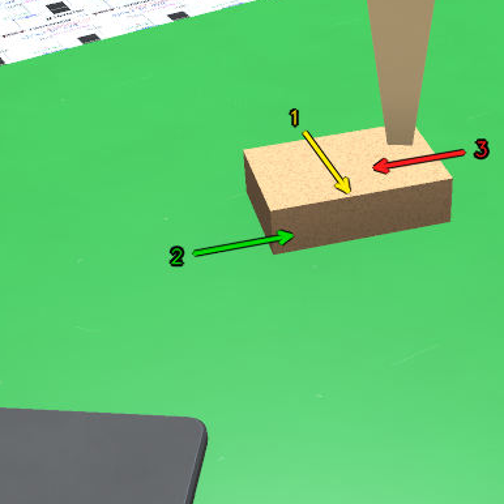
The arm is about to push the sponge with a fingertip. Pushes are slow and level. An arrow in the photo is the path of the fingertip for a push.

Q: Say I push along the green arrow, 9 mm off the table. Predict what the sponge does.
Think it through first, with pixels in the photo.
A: The push goes from [195, 253] to [290, 235].
In the photo, it goes mostly right.
The center of mass is at [345, 185]. Projected to the push's height, it's at [345, 192].
The push's line passes below the center of mass.
Pushing right, below the center of mass, turns it counterclockwise.
Answer: It slides, and turns counterclockwise by about 10° (seen from above).
